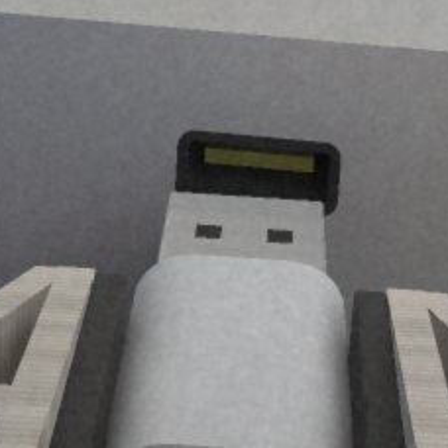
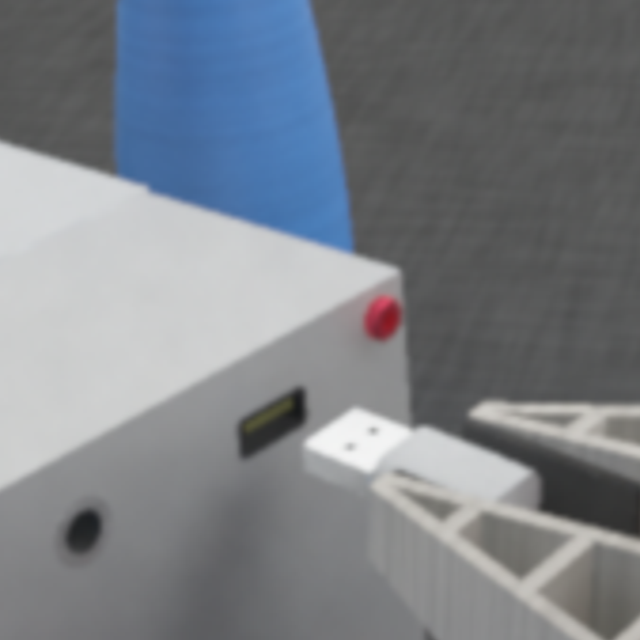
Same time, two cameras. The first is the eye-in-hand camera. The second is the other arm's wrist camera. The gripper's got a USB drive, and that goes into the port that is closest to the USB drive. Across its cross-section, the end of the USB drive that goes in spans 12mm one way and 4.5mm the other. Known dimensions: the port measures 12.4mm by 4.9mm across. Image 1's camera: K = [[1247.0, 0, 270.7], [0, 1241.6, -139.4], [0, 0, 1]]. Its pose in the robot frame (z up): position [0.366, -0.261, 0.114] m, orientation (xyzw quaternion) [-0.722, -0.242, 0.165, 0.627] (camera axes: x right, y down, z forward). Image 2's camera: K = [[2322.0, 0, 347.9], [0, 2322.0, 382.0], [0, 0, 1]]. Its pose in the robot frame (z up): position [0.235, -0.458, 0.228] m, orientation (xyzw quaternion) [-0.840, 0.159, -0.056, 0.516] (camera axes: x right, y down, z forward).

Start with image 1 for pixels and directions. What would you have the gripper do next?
Swing the USB drive's rear end 5° left and 4° closer to the camera, pivoting on its leading end. Shift the USB drive 0.7 mm farther from the camera. Then slide it straight in.
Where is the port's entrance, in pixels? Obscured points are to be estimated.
(257, 173)
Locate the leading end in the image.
(245, 220)
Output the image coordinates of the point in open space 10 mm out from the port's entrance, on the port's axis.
(245, 223)
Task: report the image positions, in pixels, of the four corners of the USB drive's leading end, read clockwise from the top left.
(170, 190), (323, 200), (318, 251), (167, 241)
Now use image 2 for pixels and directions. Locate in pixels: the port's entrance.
(272, 422)
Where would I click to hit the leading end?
(329, 439)
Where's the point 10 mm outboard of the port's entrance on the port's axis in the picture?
(324, 441)
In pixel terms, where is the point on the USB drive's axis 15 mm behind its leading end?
(415, 474)
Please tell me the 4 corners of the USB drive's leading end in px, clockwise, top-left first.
(302, 443), (355, 408), (355, 435), (302, 471)
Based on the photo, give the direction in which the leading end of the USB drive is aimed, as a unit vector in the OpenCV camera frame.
[-0.79, -0.31, 0.52]
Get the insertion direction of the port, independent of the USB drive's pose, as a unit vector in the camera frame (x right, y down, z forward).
[-0.74, -0.26, 0.62]
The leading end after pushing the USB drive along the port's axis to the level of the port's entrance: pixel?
(272, 418)
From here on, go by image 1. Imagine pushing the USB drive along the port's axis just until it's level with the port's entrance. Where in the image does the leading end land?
(258, 165)
